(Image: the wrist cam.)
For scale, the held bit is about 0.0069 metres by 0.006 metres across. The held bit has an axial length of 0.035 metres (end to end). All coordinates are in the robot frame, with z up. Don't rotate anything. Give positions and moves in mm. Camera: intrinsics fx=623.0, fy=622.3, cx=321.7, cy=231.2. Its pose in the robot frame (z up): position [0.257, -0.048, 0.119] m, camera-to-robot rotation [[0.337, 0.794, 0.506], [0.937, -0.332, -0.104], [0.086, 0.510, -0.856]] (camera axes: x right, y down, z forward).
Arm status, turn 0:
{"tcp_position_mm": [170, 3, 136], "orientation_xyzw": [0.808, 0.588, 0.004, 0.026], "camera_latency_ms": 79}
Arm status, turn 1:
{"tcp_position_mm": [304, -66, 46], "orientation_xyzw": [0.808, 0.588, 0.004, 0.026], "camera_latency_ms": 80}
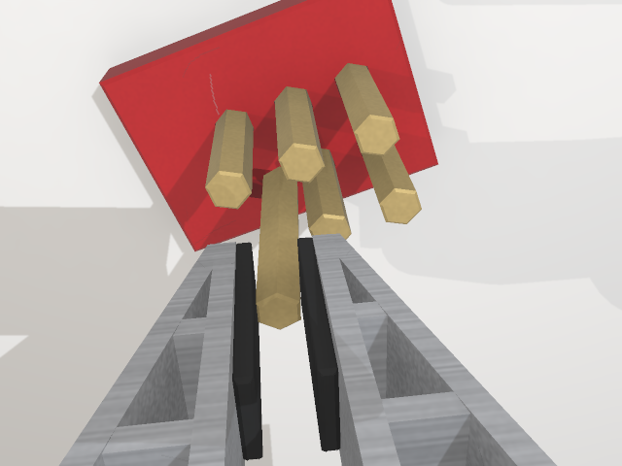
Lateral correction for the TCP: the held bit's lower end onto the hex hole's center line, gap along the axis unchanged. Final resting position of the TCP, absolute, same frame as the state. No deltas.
[307, -71, 46]
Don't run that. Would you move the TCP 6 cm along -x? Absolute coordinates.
[244, -66, 46]
